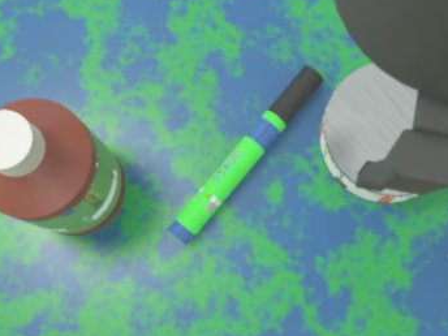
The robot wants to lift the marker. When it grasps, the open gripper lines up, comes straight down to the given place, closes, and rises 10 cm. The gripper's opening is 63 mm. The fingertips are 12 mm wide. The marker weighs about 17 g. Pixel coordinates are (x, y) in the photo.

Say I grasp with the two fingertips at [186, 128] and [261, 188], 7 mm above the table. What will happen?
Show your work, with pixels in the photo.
Way in: clear.
The fingers overlap it by 9 mm from their tips.
Width at the pads: 16 mm
Once gripped, the pads press on it head-on.
Weight: about 17 g
Center of mass: [247, 153], 12 mm horizontally from the middle of where it's gripped
The pads can hold that.
Answer: It's held firmly, and lifts cleanly.
